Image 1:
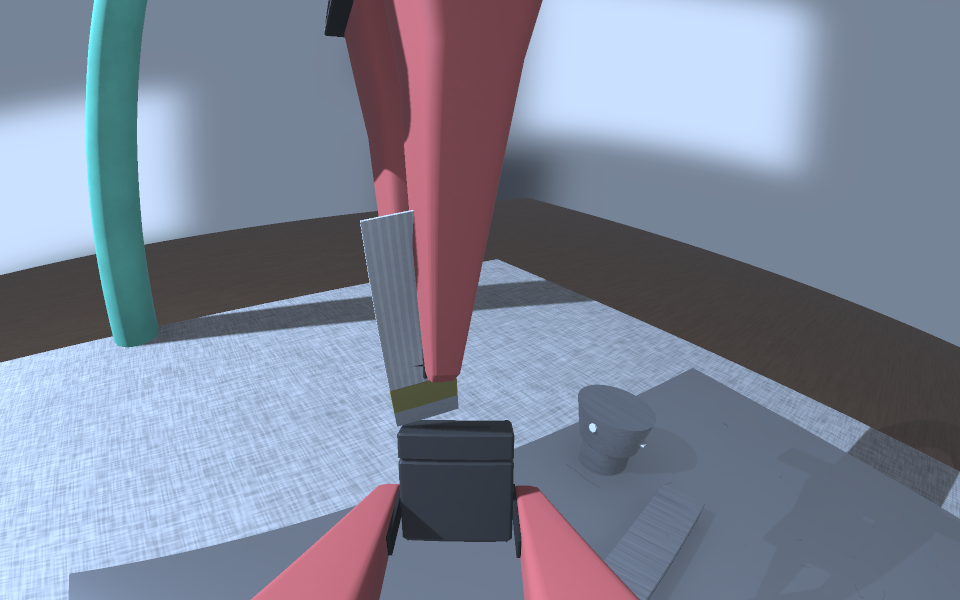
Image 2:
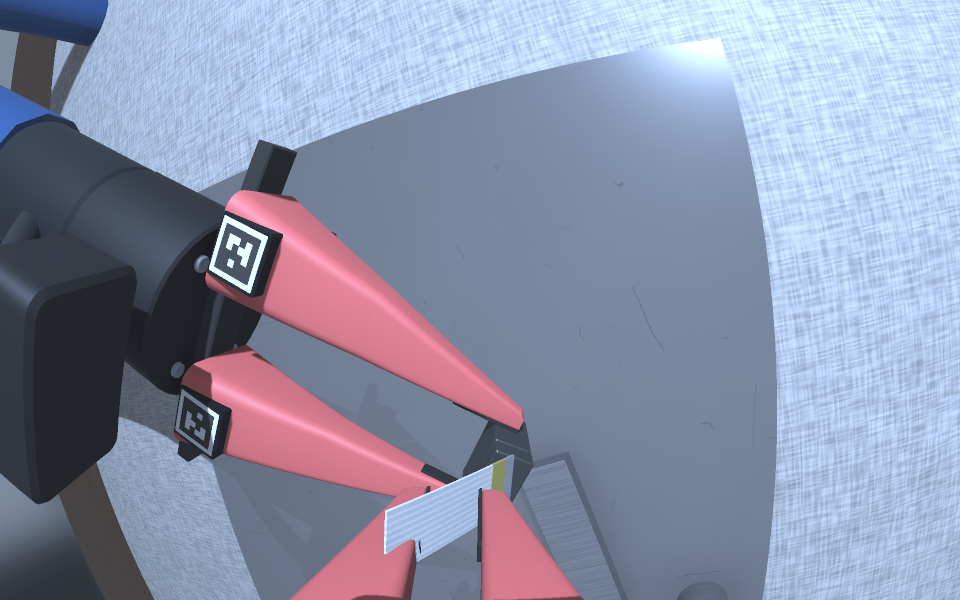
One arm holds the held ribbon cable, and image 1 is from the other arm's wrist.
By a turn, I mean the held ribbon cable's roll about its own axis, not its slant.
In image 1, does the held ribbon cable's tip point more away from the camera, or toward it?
away
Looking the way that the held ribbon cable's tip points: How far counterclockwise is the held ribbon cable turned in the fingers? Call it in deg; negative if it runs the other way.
-4
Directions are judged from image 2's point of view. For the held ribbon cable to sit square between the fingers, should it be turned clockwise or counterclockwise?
counterclockwise
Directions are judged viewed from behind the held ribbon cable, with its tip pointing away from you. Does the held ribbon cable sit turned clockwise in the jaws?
yes
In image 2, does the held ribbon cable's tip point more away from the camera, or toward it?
away
